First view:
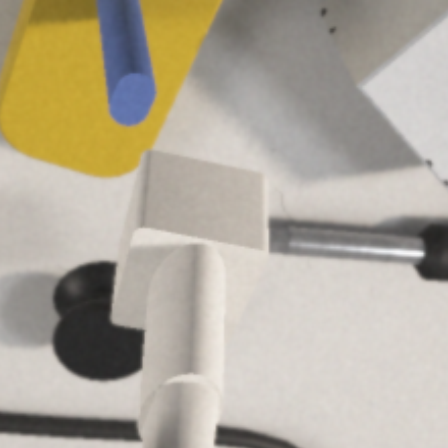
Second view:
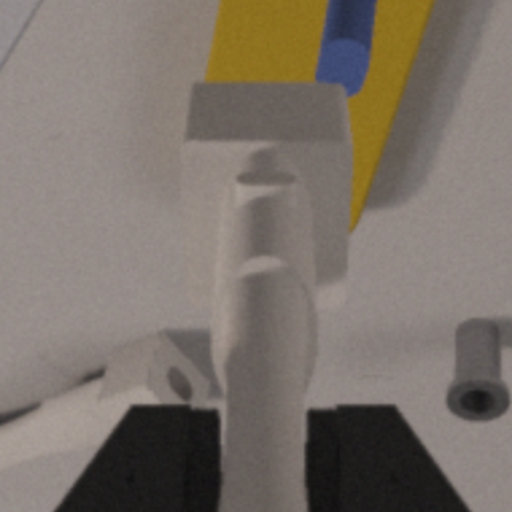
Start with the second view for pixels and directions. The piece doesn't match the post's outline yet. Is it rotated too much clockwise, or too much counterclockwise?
It's rotated too much counterclockwise.
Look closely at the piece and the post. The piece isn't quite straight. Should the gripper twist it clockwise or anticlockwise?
clockwise
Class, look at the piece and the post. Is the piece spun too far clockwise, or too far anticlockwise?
anticlockwise
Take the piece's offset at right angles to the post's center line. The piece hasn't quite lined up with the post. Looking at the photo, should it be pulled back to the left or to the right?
It should be pulled back to the right.
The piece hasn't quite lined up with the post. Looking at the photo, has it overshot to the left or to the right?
It has overshot to the left.
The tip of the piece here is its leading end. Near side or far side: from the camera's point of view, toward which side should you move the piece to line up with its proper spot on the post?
Far side
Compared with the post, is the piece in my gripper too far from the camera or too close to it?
It's too close to the camera.
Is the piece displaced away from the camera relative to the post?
No
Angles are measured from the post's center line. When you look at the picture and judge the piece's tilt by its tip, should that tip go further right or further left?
The tip should go further right.
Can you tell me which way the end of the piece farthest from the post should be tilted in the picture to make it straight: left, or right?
Left
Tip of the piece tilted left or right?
Left
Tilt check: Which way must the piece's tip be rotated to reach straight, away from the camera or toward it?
The tip must be rotated 10.8° toward the camera.
